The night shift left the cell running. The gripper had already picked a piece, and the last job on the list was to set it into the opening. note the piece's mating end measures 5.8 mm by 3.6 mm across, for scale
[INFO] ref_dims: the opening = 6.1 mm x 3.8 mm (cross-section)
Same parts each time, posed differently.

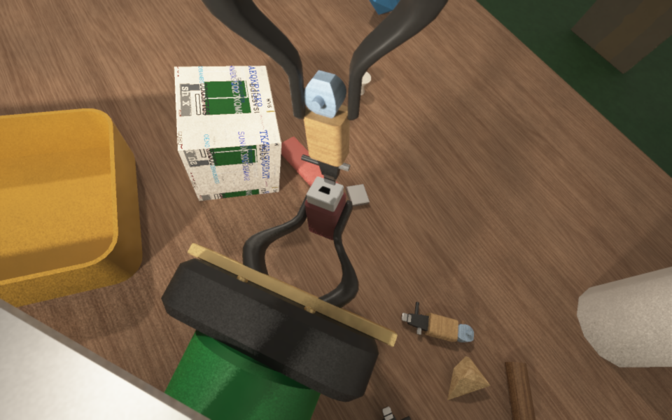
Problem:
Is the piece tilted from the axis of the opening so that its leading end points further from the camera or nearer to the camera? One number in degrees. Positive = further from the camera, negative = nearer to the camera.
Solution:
-1

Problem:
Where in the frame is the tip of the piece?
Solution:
(331, 181)

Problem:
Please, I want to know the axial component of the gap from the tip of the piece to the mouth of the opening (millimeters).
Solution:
9

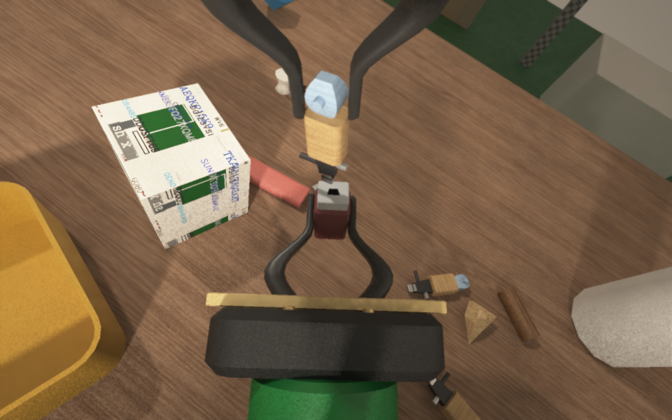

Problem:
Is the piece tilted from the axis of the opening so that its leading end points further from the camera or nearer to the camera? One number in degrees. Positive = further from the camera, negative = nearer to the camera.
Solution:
0

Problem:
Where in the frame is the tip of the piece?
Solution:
(328, 180)

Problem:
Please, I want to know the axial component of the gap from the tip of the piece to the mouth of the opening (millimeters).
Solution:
7

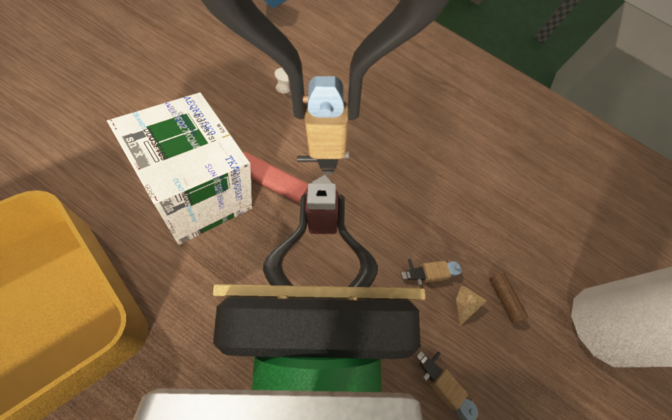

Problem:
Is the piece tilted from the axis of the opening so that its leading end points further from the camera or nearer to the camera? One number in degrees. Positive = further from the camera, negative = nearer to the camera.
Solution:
5

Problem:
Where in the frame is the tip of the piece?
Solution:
(328, 171)

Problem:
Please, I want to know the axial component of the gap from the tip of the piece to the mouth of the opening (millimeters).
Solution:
22
